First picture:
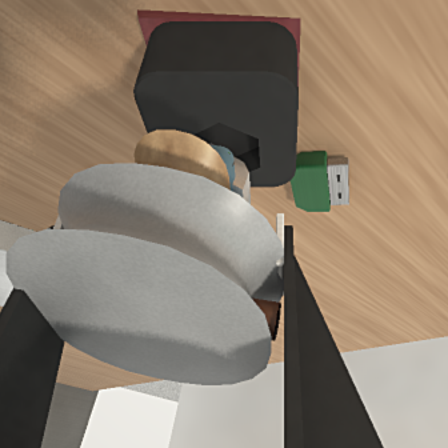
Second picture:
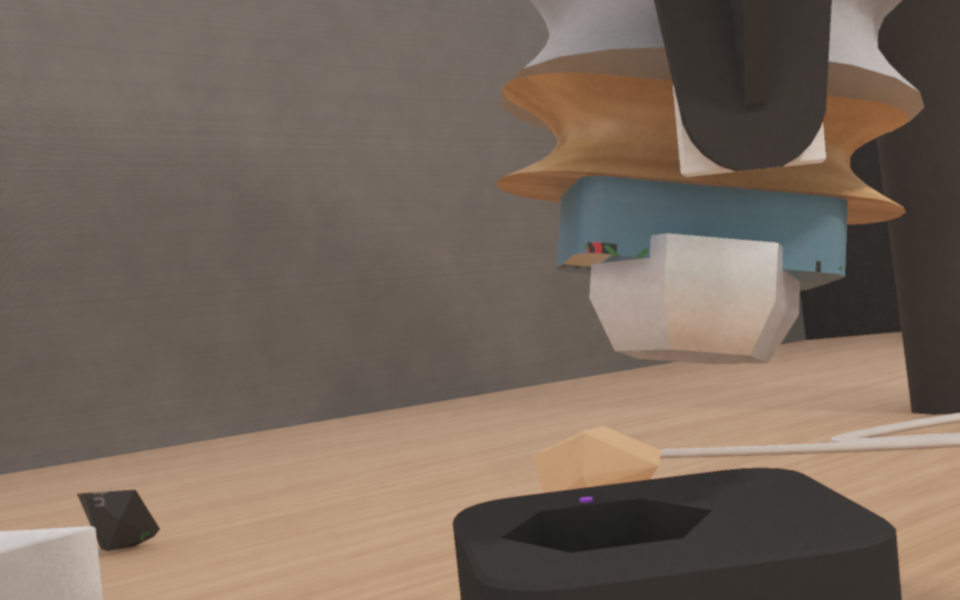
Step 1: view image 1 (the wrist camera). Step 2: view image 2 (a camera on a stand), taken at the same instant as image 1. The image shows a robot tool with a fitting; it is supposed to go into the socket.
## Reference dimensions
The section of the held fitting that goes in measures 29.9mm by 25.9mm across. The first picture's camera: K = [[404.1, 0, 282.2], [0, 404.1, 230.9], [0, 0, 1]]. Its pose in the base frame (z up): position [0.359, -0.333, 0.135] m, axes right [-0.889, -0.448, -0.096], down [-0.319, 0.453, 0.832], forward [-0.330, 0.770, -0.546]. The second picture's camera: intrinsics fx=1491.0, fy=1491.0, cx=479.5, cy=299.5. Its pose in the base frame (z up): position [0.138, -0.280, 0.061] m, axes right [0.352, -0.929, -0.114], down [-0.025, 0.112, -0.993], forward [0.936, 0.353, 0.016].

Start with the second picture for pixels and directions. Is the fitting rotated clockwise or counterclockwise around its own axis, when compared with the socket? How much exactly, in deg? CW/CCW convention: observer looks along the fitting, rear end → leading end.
0.0°
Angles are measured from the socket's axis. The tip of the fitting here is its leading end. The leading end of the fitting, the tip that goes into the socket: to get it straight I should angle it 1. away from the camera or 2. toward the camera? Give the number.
1
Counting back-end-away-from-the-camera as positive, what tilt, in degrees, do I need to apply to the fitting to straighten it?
-12.1 degrees
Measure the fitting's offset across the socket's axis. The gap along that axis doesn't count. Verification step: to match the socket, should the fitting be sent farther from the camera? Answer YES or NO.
NO
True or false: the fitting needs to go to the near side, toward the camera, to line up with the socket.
True
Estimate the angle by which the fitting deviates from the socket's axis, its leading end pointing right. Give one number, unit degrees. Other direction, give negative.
-8.6
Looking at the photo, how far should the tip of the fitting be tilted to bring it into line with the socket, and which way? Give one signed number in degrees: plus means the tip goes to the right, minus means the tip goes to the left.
8.6°
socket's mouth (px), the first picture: [224, 153]
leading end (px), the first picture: [215, 173]
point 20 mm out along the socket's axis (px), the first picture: [219, 196]
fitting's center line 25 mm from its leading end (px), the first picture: [188, 228]
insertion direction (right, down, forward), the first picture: [0.00, -0.84, 0.55]
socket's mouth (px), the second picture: [607, 523]
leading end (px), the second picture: [692, 357]
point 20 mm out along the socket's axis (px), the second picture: [593, 382]
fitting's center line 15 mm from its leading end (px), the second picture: [697, 250]
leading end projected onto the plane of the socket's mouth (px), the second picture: [706, 511]
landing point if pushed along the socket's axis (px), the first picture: [220, 124]
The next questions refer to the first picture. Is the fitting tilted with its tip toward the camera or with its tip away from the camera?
It's tilted 8.9° with its tip away from the camera.
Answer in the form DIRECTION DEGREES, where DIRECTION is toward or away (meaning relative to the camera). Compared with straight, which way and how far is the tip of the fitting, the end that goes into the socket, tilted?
away 8.9
